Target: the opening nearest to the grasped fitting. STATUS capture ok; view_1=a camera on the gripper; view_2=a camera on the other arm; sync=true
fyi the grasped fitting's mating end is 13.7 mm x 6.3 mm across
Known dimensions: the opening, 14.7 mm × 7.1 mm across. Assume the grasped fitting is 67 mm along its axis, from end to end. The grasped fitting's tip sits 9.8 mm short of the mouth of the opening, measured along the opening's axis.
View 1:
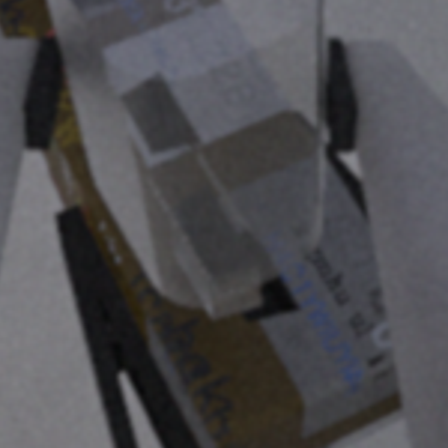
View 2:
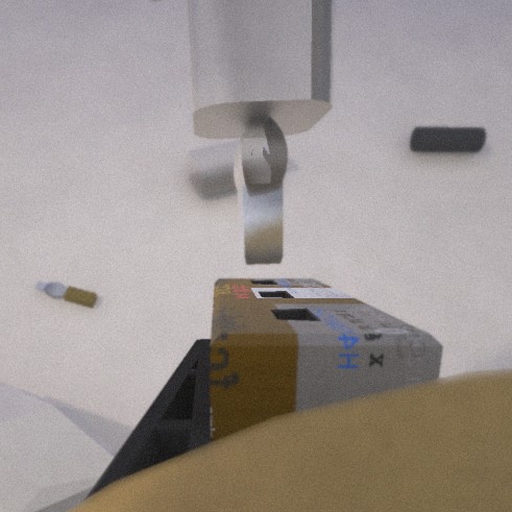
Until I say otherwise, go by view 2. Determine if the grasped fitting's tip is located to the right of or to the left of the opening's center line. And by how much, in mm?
left, 6.6 mm
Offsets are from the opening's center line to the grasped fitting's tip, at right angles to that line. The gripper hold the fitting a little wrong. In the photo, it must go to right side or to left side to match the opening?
Right side
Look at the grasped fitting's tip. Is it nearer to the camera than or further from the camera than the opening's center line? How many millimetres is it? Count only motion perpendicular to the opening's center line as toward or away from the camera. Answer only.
nearer, 3.4 mm
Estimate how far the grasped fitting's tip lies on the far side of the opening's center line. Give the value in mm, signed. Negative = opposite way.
-3.4
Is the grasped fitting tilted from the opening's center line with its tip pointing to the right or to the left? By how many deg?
right, 2.5°
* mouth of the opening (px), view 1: (252, 277)
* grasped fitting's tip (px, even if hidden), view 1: (215, 280)
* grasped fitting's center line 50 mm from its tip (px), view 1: (187, 56)
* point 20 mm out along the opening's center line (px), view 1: (253, 205)
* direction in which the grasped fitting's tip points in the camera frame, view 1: [0.07, 0.59, 0.80]
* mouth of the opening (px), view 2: (293, 314)
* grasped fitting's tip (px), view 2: (259, 262)
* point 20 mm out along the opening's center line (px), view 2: (298, 203)
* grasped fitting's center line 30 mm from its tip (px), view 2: (256, 74)
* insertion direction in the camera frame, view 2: [0.00, 0.96, 0.28]
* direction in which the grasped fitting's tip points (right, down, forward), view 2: [0.04, 0.96, 0.28]
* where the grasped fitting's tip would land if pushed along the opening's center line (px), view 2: (258, 316)
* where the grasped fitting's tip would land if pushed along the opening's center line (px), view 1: (216, 312)
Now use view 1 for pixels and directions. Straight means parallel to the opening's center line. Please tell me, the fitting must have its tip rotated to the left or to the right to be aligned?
To the left.
